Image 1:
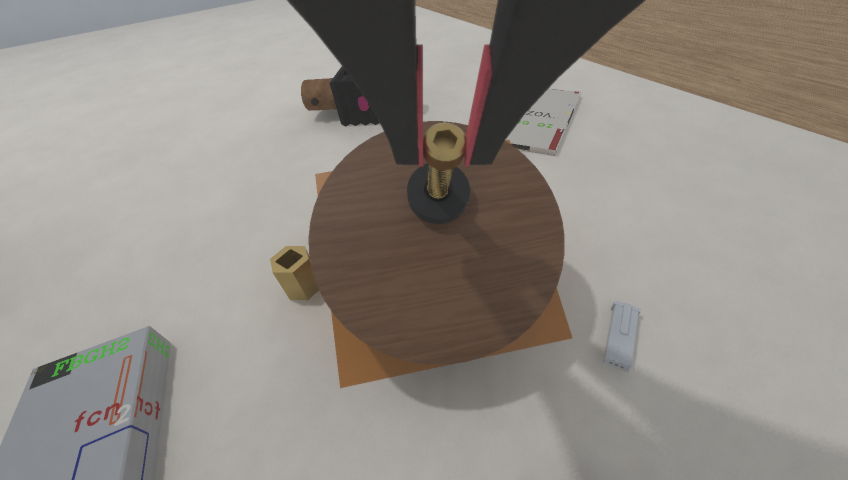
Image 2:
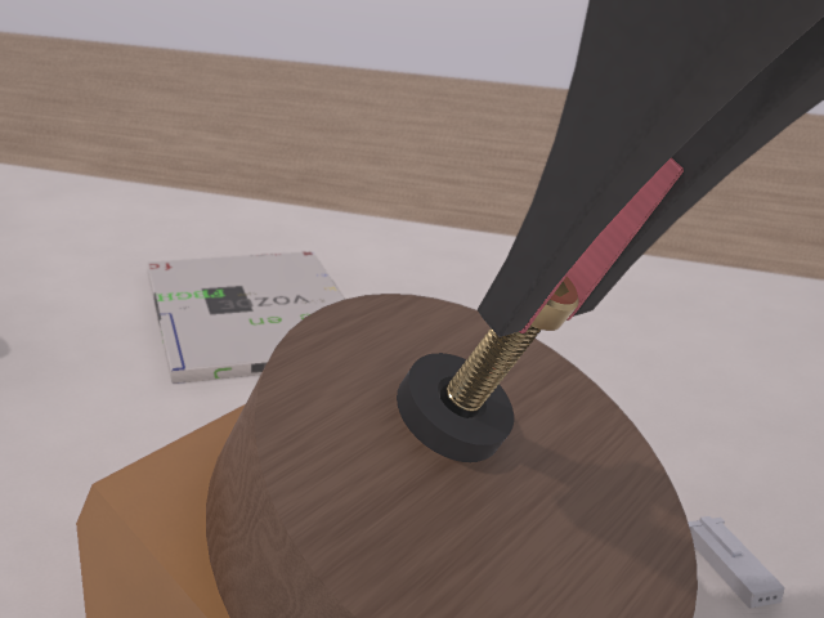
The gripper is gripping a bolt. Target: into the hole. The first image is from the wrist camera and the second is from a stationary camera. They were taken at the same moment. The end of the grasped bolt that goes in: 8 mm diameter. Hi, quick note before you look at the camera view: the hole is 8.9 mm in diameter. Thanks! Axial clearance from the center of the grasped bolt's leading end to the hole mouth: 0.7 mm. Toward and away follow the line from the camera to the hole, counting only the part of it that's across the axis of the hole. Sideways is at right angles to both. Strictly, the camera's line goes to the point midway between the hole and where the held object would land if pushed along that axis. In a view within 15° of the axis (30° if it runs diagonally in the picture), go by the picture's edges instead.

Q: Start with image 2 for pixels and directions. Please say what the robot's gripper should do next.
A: It's lined up and straight, so push it straight in.

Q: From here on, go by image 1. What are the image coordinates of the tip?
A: (437, 189)

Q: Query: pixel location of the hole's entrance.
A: (438, 189)

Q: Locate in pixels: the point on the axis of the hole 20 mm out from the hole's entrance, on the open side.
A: (441, 161)

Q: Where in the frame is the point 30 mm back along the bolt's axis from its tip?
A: (444, 145)

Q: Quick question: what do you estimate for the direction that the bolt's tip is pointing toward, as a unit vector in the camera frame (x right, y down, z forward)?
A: [-0.03, 0.28, 0.96]

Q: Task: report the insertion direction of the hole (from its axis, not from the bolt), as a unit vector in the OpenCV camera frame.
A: [0.00, 0.30, 0.95]

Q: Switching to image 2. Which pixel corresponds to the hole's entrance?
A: (462, 397)

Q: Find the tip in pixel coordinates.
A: (463, 396)

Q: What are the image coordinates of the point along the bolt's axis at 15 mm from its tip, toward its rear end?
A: (501, 347)

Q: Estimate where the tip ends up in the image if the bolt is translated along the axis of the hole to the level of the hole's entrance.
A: (461, 398)

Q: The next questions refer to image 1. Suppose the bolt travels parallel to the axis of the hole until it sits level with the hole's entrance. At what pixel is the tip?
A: (437, 190)
